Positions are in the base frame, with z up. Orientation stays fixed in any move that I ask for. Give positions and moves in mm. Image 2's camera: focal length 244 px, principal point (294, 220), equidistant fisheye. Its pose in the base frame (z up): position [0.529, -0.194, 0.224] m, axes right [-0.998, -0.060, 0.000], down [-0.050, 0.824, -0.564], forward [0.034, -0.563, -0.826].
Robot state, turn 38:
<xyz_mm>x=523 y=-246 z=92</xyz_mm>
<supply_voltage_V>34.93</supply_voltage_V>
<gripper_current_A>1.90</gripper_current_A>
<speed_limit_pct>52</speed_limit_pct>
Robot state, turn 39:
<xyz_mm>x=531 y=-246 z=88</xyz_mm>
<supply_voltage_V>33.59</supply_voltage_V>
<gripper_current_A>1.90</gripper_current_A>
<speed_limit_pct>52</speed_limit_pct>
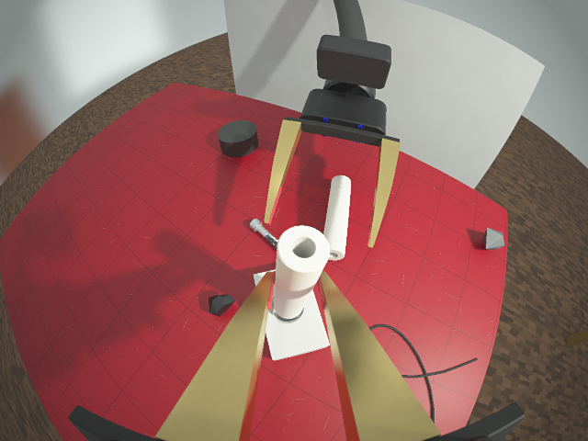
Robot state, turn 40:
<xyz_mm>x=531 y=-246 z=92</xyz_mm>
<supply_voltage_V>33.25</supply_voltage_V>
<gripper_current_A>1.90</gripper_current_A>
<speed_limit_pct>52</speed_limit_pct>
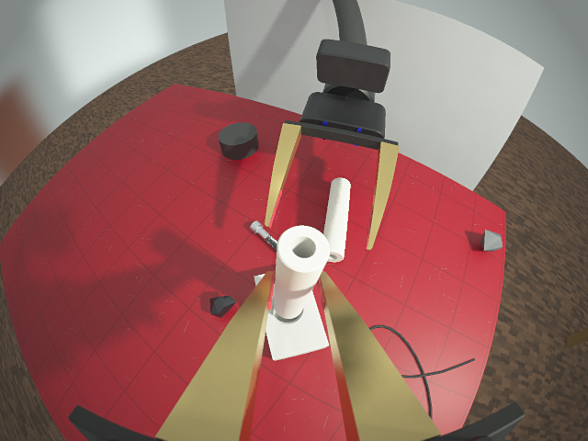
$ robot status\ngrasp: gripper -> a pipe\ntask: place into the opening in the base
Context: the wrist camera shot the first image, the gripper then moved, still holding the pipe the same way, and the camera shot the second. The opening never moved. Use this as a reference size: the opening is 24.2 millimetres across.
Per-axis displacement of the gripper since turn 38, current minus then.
x=8 y=0 z=0
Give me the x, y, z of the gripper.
x=531 y=-246 z=92
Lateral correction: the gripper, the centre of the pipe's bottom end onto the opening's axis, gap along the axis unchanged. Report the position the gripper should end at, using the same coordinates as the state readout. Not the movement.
x=533 y=-245 z=92
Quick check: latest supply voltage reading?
33.25 V
